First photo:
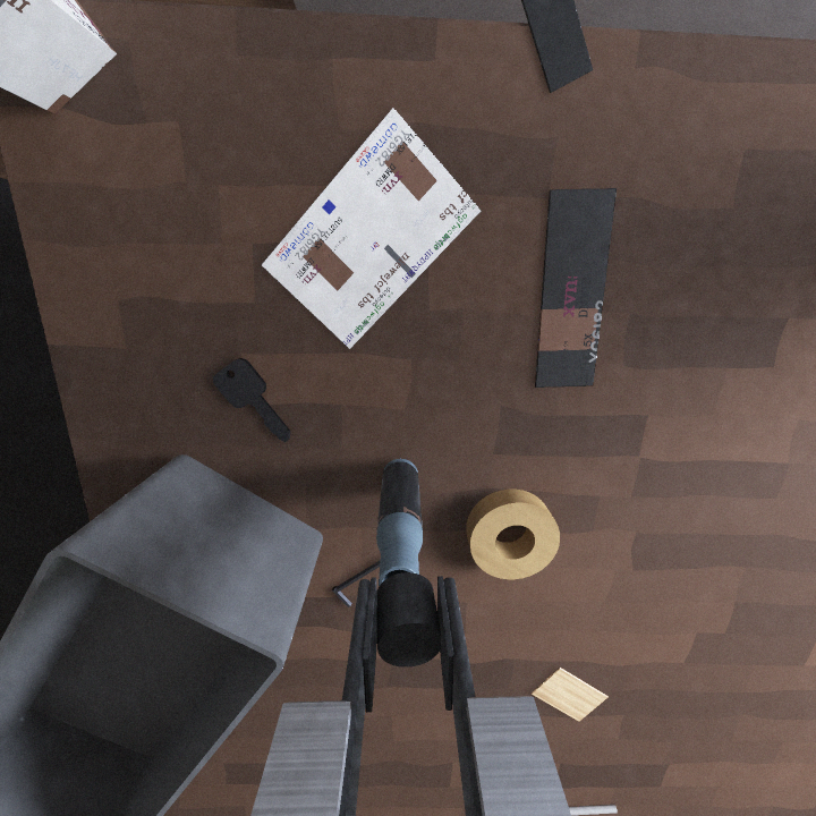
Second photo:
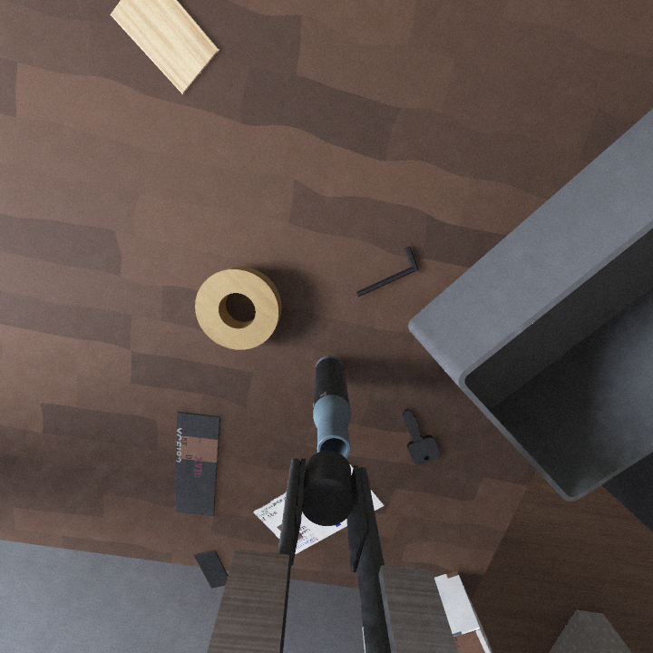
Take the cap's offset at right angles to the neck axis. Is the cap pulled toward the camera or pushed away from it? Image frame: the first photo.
pulled

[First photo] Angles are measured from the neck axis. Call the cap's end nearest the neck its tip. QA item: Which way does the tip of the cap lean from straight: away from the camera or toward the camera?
The tip leans 6.7° toward the camera.

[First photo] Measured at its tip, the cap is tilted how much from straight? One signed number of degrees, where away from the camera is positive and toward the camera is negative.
-6.7°

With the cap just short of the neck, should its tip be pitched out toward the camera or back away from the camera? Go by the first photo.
Back away from the camera

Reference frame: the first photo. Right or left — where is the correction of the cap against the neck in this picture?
Left

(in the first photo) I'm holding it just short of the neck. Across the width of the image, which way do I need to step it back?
To the left.

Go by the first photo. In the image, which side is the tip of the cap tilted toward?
Left

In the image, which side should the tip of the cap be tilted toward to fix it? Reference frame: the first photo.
Right

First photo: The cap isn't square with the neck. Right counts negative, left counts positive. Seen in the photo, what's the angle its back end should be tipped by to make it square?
4.6°
